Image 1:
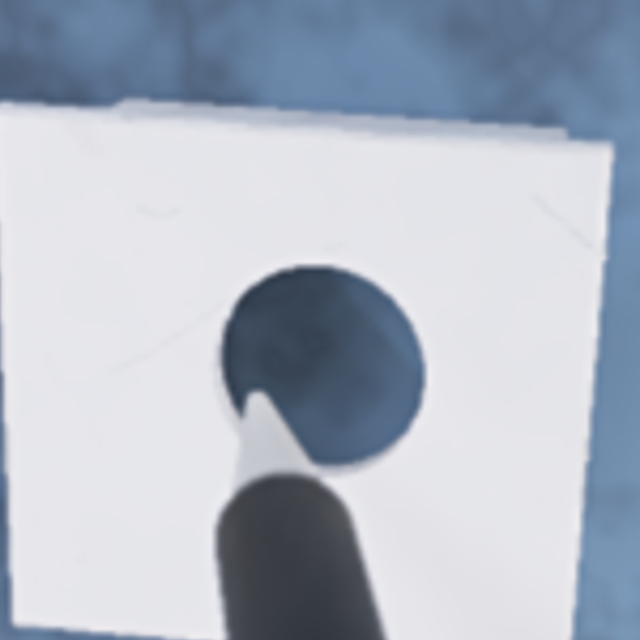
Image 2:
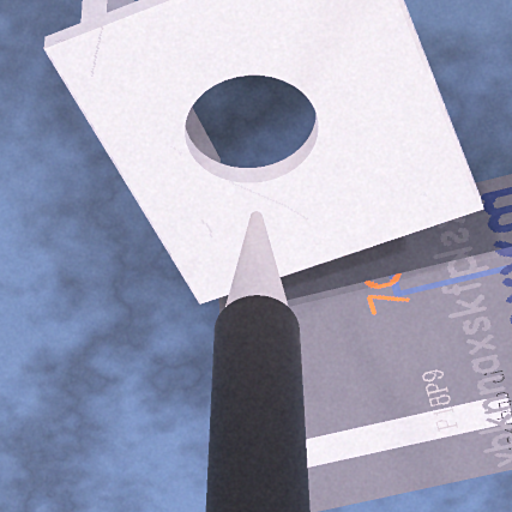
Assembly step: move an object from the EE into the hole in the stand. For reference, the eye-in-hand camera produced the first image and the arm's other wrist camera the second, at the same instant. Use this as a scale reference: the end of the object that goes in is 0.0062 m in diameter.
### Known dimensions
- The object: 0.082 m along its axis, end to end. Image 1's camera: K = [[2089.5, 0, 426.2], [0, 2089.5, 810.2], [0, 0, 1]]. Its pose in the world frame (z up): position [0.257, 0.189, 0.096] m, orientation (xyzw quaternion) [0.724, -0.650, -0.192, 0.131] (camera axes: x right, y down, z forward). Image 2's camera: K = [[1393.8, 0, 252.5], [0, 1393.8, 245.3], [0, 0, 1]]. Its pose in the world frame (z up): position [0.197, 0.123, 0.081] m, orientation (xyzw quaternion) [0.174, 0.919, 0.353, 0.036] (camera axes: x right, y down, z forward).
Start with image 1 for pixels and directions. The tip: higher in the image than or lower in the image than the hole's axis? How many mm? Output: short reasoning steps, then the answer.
Tip at (257, 402), hole at (318, 373)
Gap along the axis ≈ 11.4 mm
Pushed straight in, it lands at (289, 356)
Its miss has a component of 16.1 px toward the top of the picture
Scale that way ≈ 15.26 px/mm
Offset = 16.1 / 15.26 = 1.1 mm
Final answer: Higher, 1.1 mm
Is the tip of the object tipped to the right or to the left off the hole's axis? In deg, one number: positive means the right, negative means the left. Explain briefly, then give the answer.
Tip at (257, 402)
30 mm back along its center line: (297, 600)
If it were straight, that would be at (143, 571)
The difference has a component of 148.6 px to the right
At about 20.78 px/mm, that's 148.6 / 20.78 = 7.2 mm
Its tail end leans asin(7.2 / 30) = 14° that way, so its tip points to the left
Final answer: -14
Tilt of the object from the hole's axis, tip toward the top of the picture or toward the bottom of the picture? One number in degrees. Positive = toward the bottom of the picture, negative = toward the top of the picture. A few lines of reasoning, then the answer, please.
Tip at (257, 402)
30 mm back along its center line: (297, 600)
If it were straight, that would be at (143, 571)
The difference has a component of 30.6 px toward the bottom of the picture
At about 19.94 px/mm, that's 30.6 / 19.94 = 1.5 mm
Its tail end leans asin(1.5 / 30) = 3° that way, so its tip points toward the top of the picture
Final answer: -3
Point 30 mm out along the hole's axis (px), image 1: (230, 518)
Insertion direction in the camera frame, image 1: [0.11, -0.44, 0.89]
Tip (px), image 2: (256, 216)
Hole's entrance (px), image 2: (251, 130)
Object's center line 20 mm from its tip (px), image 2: (256, 319)
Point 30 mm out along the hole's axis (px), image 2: (270, 332)
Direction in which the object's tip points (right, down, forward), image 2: [0.00, -0.47, 0.89]
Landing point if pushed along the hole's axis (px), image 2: (250, 147)
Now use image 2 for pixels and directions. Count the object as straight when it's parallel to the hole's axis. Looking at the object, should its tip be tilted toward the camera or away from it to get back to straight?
toward
